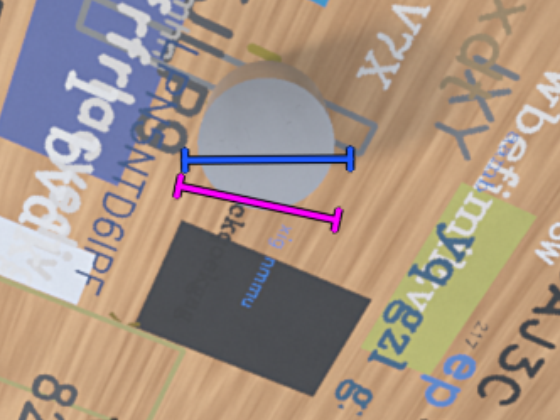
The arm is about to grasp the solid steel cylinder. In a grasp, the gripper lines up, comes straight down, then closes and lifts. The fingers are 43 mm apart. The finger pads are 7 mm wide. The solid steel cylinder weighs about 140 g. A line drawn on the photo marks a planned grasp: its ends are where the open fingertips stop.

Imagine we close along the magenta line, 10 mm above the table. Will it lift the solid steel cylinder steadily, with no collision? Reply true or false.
false
